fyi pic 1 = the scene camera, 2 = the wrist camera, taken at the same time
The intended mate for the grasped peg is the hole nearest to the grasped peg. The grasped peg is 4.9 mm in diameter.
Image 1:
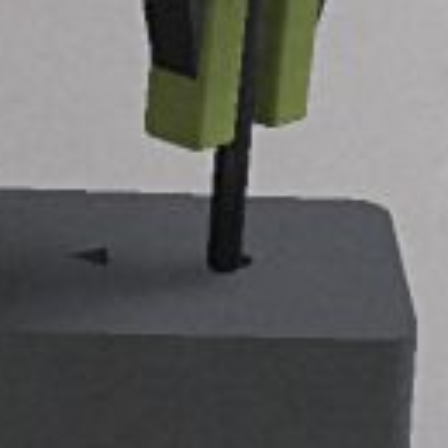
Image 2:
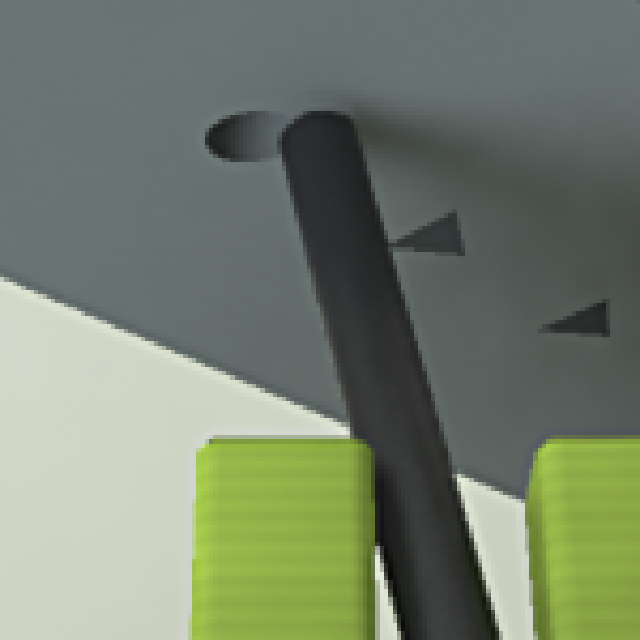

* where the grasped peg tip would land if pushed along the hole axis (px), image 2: (313, 121)
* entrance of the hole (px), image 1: (232, 260)
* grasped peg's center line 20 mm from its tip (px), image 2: (389, 408)

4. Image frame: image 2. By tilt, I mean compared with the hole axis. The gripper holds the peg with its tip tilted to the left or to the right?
The tip is tilted to the left.
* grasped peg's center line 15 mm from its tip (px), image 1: (230, 178)
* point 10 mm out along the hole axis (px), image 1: (234, 195)
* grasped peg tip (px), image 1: (222, 268)

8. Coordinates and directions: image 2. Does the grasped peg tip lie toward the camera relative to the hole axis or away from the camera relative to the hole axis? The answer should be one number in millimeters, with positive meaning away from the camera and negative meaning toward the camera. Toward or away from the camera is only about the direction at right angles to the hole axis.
-1.0
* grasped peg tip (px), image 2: (314, 127)

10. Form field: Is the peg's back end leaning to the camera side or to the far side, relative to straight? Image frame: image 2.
The back end leans 7° to the camera side.

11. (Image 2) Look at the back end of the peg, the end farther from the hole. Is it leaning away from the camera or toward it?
Toward it
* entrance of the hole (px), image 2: (252, 137)
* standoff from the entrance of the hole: 0.4 mm
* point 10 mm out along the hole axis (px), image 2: (266, 281)
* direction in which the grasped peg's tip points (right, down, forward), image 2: [-0.20, -0.65, 0.73]
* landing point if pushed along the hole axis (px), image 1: (222, 270)

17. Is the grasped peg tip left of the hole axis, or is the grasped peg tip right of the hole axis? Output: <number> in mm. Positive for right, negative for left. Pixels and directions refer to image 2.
+4.0

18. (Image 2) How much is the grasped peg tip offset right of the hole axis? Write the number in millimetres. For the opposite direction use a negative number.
+4.0

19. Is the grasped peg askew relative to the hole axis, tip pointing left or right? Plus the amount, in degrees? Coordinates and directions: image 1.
2° left

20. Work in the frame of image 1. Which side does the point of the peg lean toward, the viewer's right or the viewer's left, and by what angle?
The viewer's left, 2°

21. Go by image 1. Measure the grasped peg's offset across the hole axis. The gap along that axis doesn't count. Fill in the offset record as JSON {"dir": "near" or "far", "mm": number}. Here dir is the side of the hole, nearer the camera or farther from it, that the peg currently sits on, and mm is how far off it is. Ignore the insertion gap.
{"dir": "near", "mm": 3.9}

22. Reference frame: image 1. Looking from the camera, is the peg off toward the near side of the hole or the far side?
Near side
